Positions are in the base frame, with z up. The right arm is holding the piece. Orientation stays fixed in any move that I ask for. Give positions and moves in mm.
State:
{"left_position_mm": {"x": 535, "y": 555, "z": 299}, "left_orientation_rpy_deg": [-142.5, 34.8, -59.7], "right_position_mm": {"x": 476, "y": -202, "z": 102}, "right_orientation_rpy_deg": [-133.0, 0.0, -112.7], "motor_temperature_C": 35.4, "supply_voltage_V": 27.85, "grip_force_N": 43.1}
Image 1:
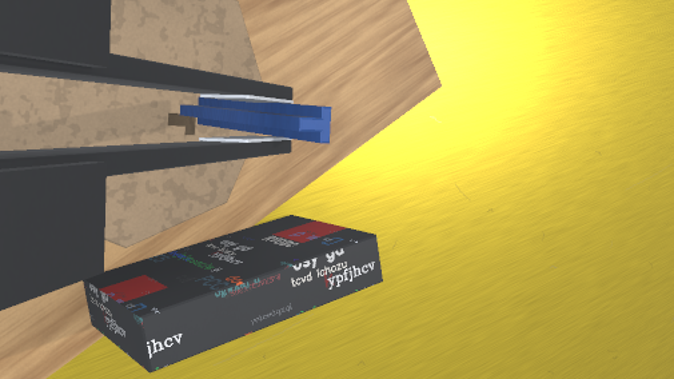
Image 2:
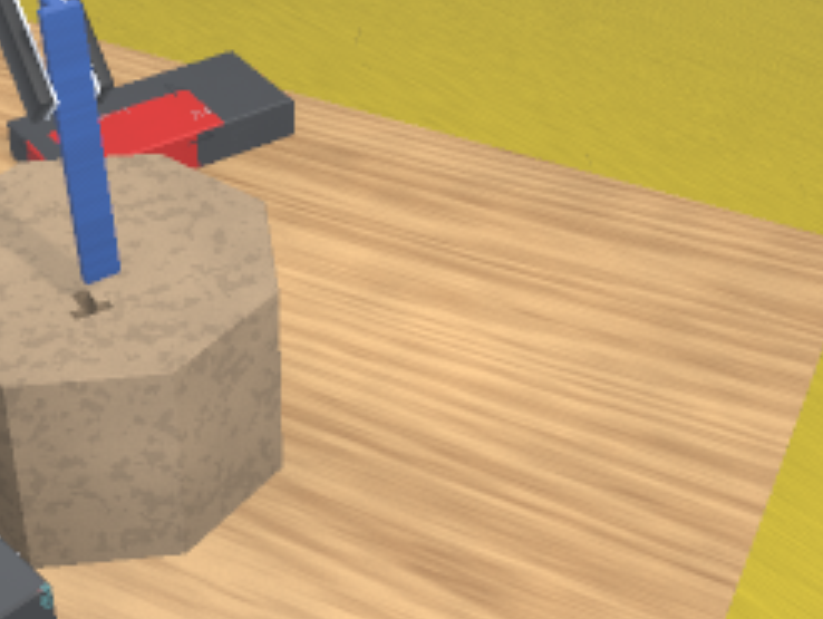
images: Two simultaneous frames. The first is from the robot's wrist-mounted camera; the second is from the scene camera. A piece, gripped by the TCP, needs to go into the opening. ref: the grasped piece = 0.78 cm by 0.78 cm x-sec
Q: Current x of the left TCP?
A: 535
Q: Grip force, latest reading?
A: 43.1 N
